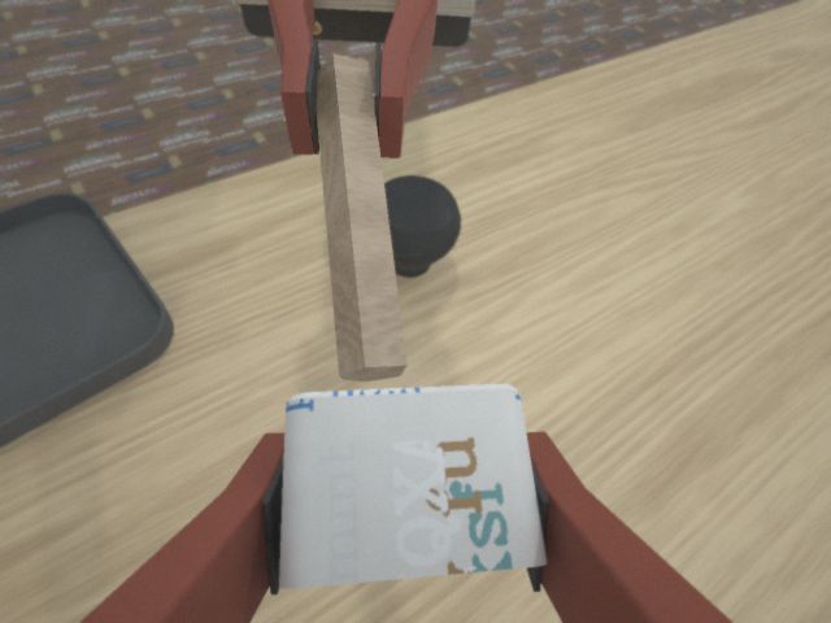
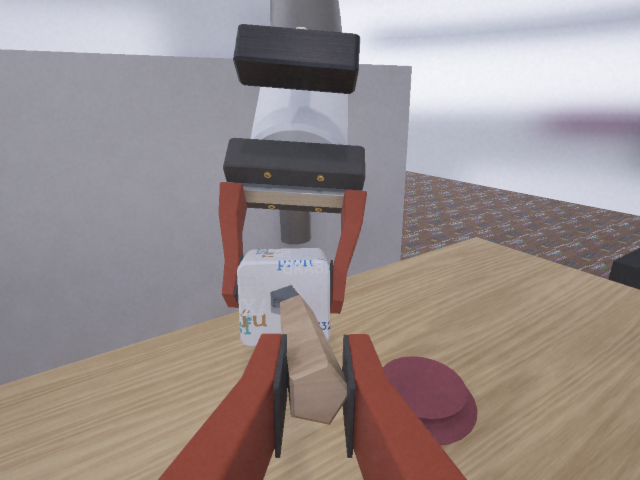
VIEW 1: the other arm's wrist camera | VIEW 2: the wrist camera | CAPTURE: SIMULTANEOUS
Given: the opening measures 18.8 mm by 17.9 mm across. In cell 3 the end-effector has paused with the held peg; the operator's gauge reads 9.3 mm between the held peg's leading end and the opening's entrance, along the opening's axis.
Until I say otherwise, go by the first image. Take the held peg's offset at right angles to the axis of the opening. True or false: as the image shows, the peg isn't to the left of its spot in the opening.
False
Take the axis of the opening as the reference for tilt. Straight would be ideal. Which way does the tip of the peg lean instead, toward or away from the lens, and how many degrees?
Away from the lens, 7.3°
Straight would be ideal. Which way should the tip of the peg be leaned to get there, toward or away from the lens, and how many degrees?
Toward the lens, 7.3°
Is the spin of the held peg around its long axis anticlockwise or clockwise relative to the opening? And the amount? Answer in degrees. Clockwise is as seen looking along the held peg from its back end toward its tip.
Anticlockwise, 0.4°
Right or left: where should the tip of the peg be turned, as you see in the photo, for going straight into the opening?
left
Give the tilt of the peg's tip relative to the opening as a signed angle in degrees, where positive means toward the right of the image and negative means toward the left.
+3.7°
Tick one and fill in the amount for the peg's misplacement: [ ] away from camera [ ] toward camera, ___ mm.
Away from camera, 1.5 mm
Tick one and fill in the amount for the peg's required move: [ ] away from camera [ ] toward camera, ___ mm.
Toward camera, 1.5 mm
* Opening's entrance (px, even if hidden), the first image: (396, 410)
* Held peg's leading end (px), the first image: (376, 376)
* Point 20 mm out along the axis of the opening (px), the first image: (392, 333)
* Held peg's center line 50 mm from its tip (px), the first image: (357, 200)
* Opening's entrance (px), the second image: (286, 302)
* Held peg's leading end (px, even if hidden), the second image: (294, 311)
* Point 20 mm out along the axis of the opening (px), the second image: (285, 316)
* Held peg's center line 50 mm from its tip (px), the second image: (303, 342)
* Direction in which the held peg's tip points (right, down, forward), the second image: [-0.14, -0.05, 0.99]
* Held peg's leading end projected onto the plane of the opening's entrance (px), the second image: (294, 305)
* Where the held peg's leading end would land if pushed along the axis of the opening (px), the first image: (377, 412)
